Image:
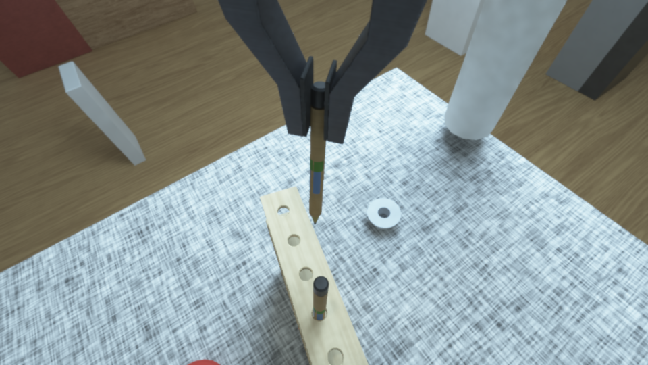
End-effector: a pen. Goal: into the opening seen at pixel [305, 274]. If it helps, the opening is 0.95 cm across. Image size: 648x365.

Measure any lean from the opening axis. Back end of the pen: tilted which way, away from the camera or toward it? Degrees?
Away from the camera, 8°
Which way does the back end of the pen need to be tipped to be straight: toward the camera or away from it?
The back end needs to be tipped toward the camera.
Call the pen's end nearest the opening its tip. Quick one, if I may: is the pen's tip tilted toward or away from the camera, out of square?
Toward
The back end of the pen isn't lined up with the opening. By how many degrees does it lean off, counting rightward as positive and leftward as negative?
+2°
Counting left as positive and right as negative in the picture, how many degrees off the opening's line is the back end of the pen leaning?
-2°
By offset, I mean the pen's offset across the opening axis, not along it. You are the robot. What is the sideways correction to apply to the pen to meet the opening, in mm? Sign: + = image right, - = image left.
-7.3 mm
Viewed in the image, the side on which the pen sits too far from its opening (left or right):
Right
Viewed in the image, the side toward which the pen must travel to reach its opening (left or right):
Left
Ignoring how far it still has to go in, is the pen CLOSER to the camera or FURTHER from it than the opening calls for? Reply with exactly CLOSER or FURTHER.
FURTHER
